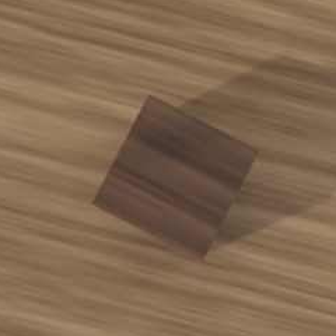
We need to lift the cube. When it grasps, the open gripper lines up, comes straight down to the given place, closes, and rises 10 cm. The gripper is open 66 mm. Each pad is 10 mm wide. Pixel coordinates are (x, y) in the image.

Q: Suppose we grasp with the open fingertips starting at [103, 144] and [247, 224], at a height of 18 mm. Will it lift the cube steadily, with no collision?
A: Yes.
